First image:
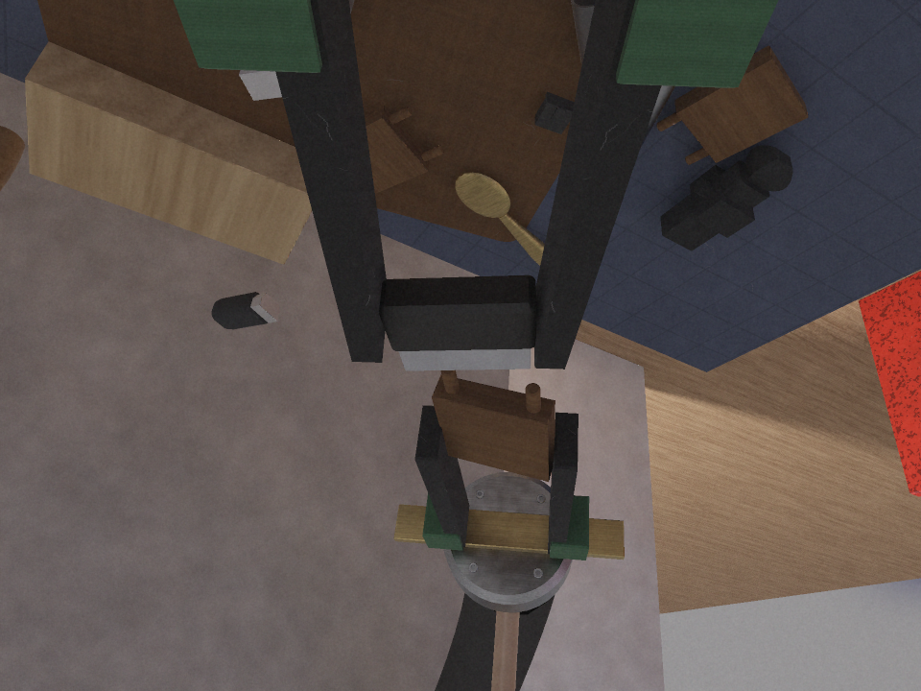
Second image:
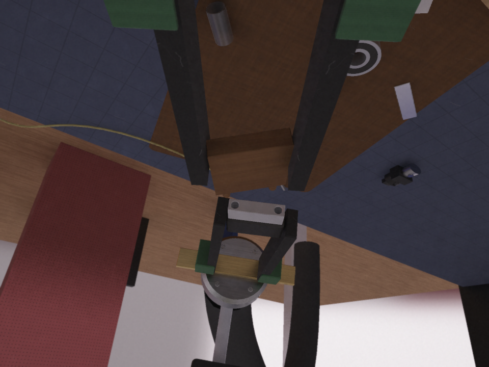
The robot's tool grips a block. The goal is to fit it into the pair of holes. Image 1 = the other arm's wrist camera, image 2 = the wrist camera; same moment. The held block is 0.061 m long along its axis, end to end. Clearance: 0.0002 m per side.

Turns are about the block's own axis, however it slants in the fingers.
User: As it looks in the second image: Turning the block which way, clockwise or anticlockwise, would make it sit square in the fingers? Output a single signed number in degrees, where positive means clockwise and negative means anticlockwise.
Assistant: 12.5
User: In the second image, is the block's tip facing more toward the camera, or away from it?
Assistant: away
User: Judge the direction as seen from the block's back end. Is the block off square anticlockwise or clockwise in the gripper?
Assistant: anticlockwise
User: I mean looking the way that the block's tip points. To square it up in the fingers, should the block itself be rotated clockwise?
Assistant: yes
